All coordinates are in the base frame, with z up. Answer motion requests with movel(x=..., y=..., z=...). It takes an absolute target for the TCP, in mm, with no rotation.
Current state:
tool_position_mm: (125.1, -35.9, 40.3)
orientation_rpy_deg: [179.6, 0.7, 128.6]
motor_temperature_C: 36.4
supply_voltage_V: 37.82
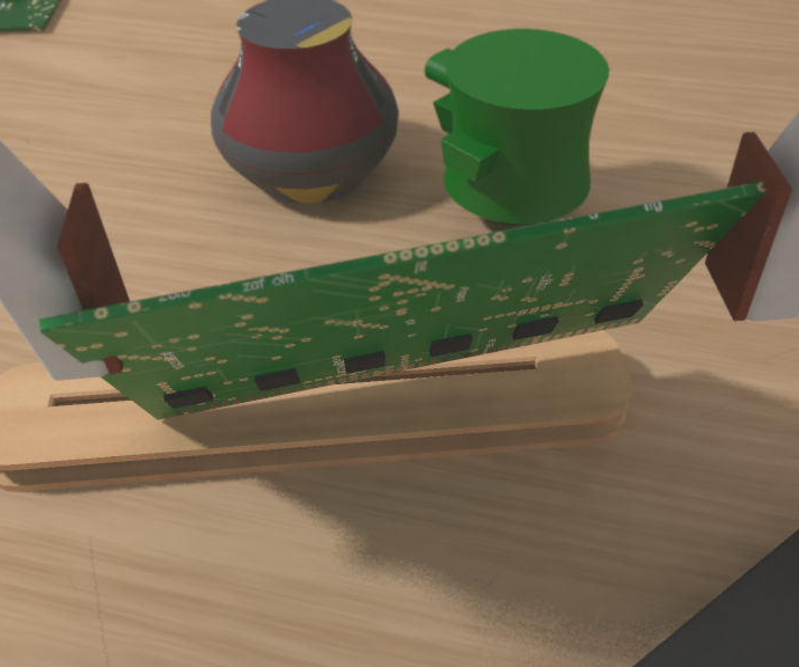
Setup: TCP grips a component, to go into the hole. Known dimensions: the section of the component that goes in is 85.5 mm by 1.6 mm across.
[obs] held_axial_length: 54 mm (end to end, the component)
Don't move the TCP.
movel(x=125.1, y=-35.9, z=40.3)
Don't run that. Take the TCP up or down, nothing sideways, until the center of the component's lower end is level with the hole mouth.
movel(x=125.1, y=-35.9, z=36.9)
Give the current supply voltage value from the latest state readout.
37.82 V
